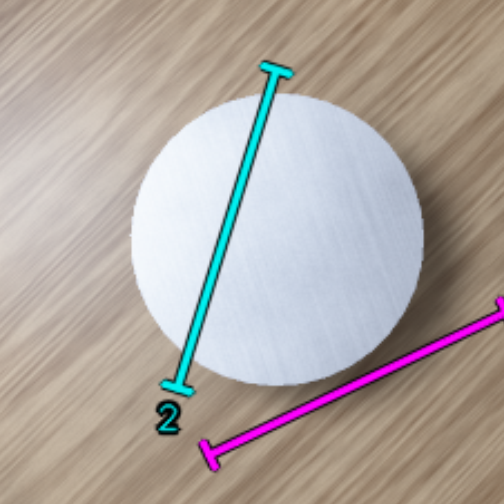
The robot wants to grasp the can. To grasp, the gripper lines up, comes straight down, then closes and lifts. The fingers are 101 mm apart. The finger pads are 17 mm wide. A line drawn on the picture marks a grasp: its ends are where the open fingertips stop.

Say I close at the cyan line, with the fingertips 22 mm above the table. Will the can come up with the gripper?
Yes
